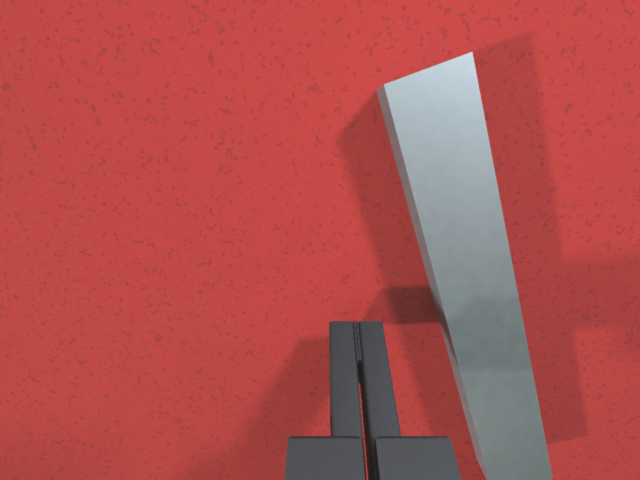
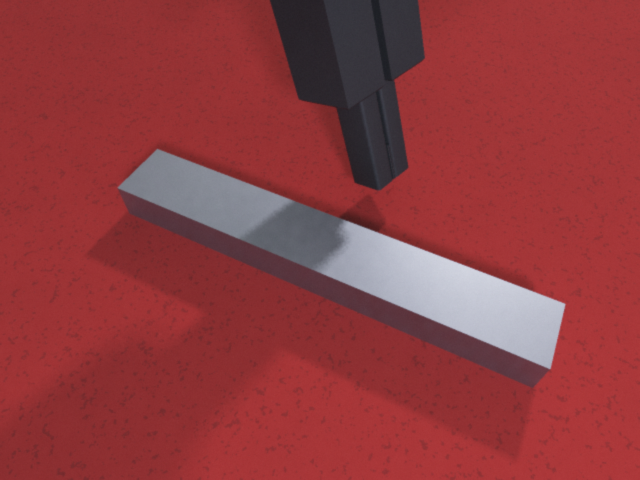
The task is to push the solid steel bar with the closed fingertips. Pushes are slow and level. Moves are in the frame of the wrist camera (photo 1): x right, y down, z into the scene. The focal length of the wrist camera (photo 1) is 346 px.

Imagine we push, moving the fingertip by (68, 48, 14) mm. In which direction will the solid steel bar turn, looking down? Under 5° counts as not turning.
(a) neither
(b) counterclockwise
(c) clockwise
b

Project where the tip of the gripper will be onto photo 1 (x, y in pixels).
(515, 438)

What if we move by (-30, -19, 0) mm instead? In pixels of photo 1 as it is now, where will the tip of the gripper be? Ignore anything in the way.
(276, 282)

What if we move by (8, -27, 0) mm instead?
(376, 262)

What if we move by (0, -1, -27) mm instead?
(364, 356)
